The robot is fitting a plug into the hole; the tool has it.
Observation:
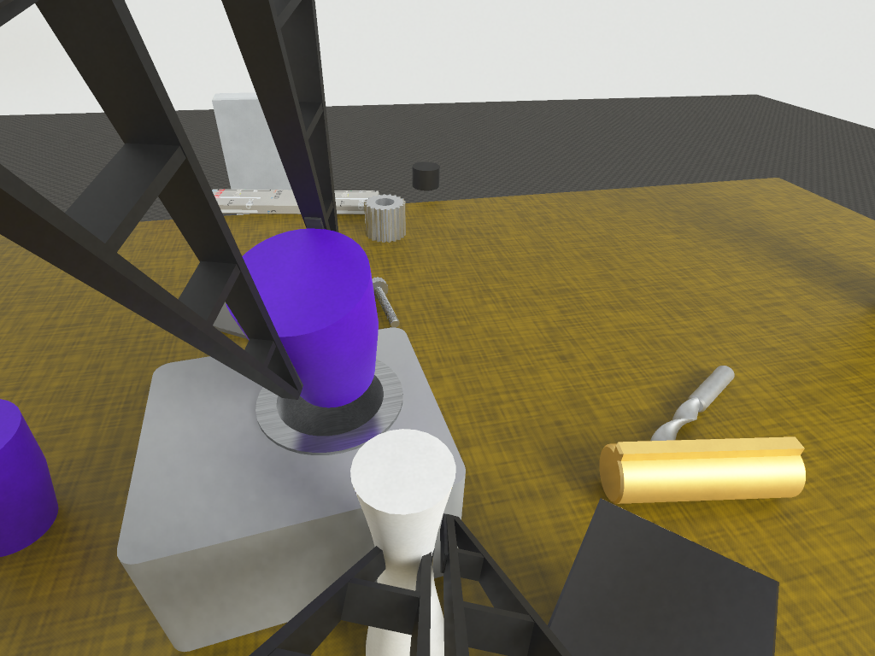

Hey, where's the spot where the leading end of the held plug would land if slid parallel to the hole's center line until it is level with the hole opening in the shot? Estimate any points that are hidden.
(337, 396)
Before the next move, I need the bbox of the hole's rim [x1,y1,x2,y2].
[276, 362, 383, 435]
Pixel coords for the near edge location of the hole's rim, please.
(335, 435)
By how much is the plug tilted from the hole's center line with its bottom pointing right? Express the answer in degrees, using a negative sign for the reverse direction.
8
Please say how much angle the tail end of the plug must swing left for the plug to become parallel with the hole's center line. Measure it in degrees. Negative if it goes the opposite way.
-8
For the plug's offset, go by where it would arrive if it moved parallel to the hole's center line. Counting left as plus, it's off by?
-2.1 mm
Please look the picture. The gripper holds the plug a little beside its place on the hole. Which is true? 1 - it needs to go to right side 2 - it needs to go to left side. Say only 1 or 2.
2
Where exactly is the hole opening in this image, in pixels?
(330, 396)
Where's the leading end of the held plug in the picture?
(334, 371)
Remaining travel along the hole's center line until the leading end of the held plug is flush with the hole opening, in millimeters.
10.1 mm
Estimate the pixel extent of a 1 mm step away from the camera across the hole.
2.2
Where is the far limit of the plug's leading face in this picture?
(329, 340)
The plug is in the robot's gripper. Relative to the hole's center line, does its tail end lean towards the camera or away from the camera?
towards
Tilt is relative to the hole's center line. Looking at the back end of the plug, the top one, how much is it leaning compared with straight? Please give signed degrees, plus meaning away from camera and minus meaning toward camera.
-16°
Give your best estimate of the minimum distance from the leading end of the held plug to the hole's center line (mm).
2.1
